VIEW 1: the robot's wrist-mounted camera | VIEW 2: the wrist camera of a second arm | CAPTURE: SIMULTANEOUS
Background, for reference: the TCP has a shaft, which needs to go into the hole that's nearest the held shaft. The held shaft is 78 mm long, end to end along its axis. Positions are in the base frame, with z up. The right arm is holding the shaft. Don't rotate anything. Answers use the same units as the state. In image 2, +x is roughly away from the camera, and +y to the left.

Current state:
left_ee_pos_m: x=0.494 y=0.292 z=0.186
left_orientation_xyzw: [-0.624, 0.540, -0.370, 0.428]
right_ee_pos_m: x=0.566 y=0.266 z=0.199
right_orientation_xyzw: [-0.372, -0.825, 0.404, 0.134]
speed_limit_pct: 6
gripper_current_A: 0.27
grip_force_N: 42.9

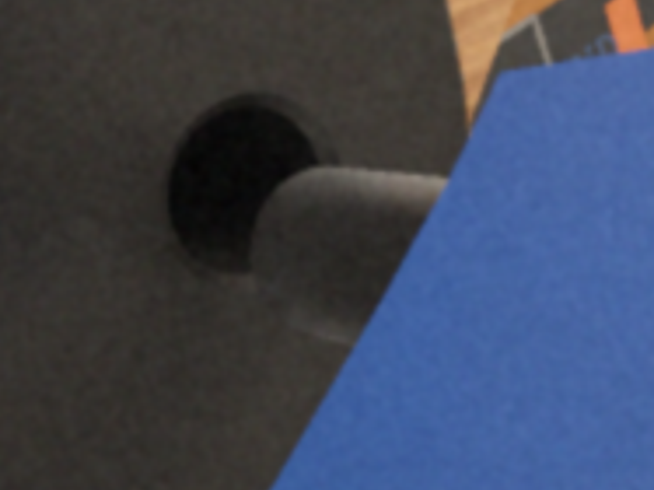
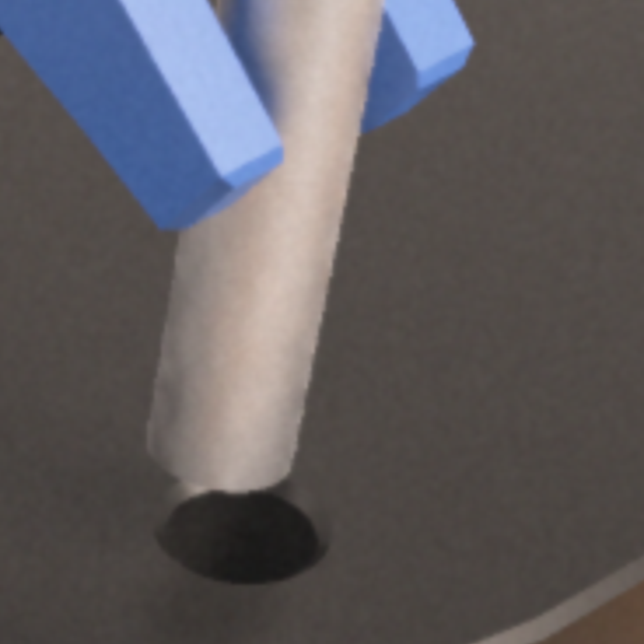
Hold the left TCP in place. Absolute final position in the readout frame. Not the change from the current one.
x=0.494 y=0.292 z=0.186

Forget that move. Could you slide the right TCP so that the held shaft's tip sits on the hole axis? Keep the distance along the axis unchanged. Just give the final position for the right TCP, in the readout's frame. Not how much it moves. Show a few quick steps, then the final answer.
Now at x=0.566 y=0.266 z=0.199
Move by x=0.001 y=-0.003 z=0.000
x: 0.566 + 0.001 = 0.567
y: 0.266 - 0.003 = 0.263
z: 0.199 + 0.000 = 0.199
Answer: x=0.567 y=0.263 z=0.199
